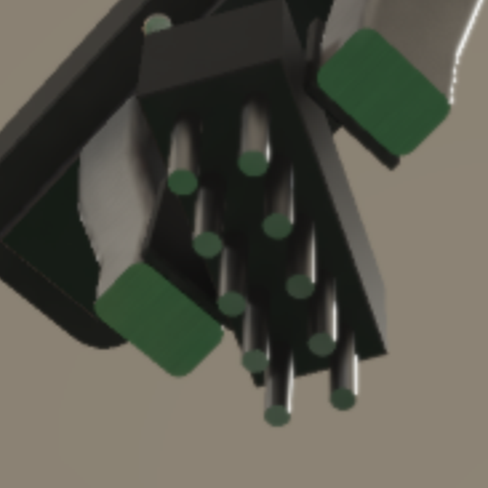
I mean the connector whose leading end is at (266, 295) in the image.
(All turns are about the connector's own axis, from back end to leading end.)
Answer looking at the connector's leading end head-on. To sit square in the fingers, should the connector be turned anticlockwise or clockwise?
anticlockwise
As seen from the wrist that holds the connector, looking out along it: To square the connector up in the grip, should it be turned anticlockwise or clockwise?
clockwise
